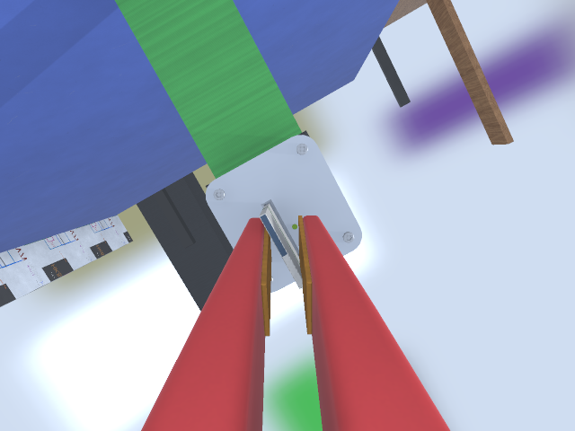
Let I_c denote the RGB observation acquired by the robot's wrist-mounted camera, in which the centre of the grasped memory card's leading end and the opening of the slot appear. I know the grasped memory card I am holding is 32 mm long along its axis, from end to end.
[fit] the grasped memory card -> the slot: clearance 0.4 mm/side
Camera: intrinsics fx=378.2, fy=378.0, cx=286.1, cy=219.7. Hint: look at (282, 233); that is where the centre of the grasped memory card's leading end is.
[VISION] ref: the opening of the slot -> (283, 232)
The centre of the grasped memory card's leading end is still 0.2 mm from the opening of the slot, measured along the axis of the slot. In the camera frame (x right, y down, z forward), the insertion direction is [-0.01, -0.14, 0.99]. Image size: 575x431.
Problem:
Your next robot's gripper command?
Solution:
It's lined up and straight, so guide it straight in.
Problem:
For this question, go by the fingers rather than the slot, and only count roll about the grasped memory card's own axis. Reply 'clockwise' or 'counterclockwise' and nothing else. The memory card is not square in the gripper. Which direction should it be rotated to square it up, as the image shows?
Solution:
clockwise
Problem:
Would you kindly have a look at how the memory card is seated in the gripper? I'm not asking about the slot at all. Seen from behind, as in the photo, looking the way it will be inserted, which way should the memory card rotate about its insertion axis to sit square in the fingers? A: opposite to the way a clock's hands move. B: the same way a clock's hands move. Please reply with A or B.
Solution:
B
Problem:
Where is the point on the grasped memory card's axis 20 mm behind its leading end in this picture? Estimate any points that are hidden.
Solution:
(282, 243)
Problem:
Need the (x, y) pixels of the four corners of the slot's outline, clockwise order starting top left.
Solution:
(263, 205), (270, 201), (302, 259), (295, 263)
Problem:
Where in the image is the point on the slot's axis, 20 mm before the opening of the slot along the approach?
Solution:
(283, 243)
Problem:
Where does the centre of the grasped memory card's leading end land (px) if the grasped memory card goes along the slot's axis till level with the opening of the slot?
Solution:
(282, 232)
